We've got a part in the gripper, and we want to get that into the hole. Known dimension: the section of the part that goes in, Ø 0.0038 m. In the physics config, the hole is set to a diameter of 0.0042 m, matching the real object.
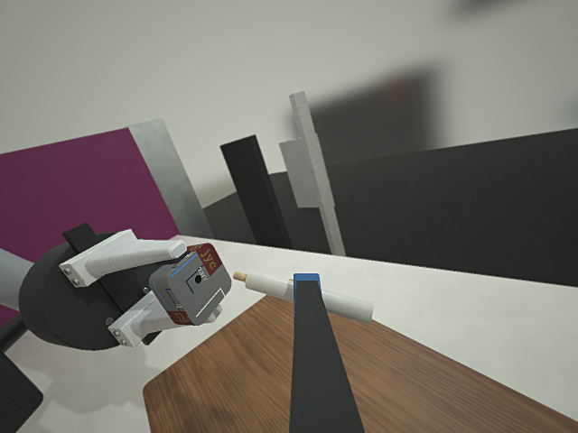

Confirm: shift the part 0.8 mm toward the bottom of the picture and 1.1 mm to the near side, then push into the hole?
No. That move goes the wrong way. Swing the part's rear end 17.3° toward the top of the picture and 13.3° to the near side, pivoting on its tip. Move the part 0.8 mm toward the bottom of the picture and 1.1 mm to the far side. Then push it straight in.
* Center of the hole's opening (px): (198, 279)
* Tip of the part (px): (235, 275)
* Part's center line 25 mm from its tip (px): (282, 288)
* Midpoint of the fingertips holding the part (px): (305, 290)
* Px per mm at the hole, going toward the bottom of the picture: 1.9
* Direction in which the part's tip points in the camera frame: [-0.93, -0.17, 0.34]
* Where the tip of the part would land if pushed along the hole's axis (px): (196, 277)
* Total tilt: 21.7°
